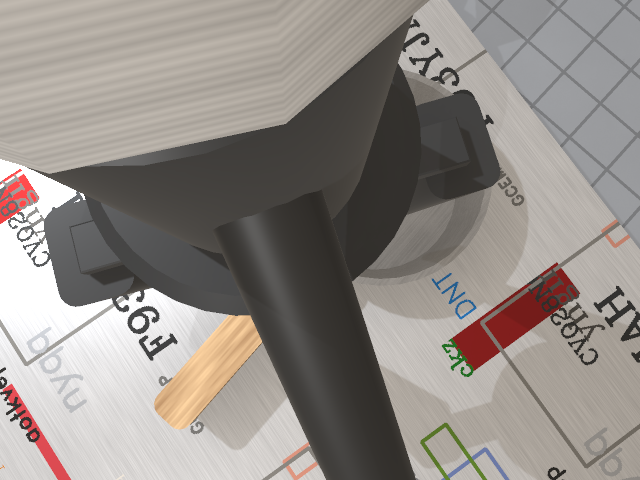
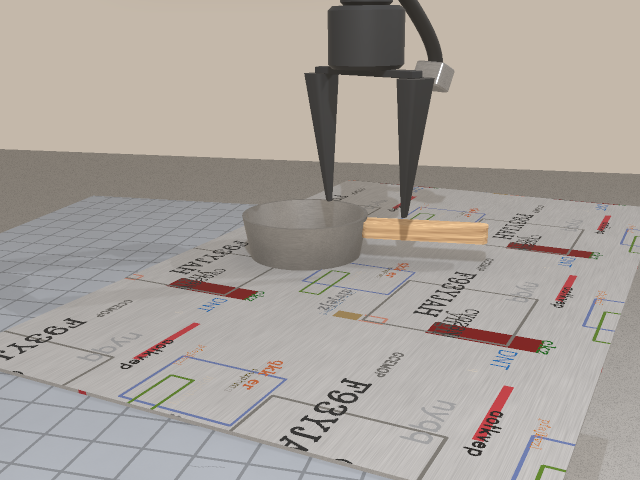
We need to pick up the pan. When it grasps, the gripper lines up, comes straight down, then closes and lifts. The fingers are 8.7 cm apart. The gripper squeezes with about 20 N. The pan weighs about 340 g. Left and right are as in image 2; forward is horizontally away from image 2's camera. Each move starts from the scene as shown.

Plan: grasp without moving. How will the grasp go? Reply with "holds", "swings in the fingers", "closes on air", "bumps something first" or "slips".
closes on air

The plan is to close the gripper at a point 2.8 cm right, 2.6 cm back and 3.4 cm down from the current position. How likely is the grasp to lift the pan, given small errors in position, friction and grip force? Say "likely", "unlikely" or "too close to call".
unlikely
